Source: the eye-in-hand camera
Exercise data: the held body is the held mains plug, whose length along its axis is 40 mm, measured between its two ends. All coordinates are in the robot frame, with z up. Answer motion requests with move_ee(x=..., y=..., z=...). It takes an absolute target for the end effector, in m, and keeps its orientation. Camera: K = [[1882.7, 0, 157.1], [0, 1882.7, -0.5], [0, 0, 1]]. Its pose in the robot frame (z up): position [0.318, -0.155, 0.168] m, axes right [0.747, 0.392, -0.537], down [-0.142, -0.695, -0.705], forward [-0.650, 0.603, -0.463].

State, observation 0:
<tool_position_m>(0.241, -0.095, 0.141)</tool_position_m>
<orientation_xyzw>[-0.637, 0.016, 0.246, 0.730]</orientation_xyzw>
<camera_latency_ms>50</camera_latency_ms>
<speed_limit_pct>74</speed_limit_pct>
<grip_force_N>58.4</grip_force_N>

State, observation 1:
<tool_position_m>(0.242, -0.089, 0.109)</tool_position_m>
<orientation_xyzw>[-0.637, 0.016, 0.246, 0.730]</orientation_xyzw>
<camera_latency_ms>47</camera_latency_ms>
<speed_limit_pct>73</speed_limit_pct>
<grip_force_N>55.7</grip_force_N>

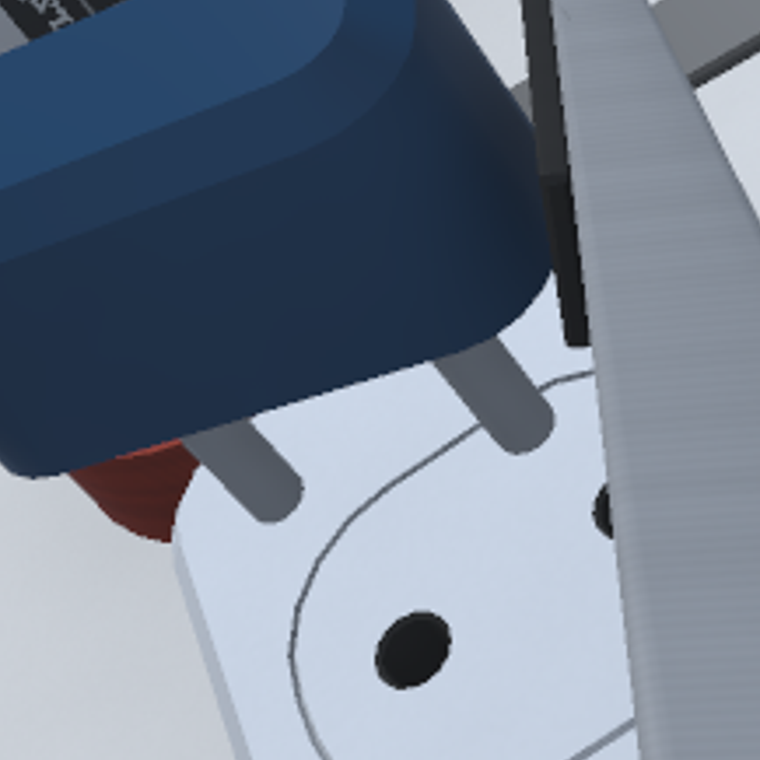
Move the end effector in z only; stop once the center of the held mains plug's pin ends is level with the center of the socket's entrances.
move_ee(x=0.242, y=-0.089, z=0.095)
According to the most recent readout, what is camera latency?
47 ms
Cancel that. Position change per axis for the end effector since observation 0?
(0.001, 0.006, -0.032)
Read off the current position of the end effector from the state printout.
(0.242, -0.089, 0.109)
